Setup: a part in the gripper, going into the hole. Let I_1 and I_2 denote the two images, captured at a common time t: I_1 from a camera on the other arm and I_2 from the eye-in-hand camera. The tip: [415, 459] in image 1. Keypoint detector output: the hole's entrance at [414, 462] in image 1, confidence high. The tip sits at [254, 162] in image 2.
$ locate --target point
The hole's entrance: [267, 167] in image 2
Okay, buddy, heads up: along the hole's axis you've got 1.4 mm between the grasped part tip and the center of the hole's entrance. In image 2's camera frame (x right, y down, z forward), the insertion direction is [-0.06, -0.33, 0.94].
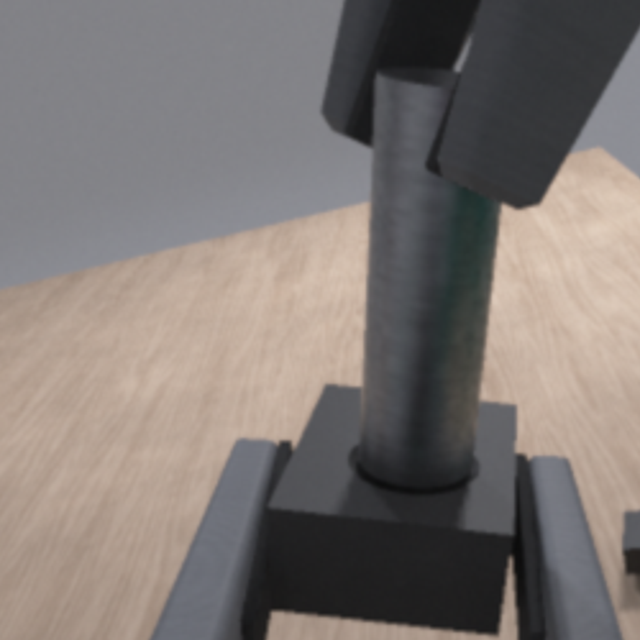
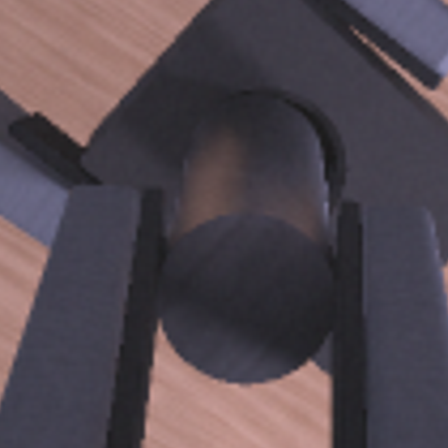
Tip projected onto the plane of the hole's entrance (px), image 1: [415, 467]
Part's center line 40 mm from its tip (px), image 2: [248, 270]
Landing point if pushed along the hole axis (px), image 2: [254, 159]
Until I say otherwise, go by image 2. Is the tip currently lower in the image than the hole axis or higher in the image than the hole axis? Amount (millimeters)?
Higher, 1 mm
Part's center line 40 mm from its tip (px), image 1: [439, 154]
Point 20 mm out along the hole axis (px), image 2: [266, 215]
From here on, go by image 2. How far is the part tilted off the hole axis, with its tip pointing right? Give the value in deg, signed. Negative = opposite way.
0
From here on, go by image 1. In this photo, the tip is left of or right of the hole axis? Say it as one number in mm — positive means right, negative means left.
0
